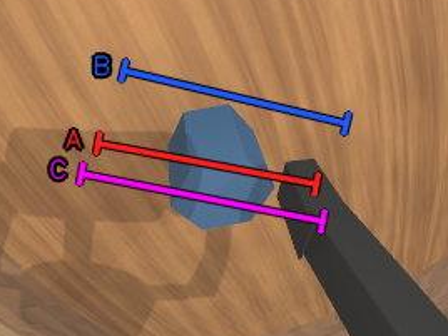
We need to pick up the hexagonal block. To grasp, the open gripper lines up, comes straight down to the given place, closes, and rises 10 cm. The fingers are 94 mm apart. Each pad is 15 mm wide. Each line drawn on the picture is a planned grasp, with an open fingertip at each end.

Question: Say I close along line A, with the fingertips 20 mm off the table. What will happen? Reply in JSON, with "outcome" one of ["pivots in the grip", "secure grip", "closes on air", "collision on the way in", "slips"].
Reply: {"outcome": "secure grip"}
